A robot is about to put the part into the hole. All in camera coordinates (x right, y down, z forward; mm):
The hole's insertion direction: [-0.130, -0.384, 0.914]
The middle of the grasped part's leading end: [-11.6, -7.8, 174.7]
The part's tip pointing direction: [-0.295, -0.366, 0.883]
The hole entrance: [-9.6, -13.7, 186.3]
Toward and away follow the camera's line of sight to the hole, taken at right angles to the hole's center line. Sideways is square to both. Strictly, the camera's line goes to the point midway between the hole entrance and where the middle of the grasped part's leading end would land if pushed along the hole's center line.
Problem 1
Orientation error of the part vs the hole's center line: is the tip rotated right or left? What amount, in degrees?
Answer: left, 10°

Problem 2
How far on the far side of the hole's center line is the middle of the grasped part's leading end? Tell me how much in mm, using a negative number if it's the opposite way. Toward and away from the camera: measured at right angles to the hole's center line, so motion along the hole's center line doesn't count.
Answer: 0

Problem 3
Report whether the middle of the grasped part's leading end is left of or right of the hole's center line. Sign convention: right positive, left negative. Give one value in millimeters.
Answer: -4
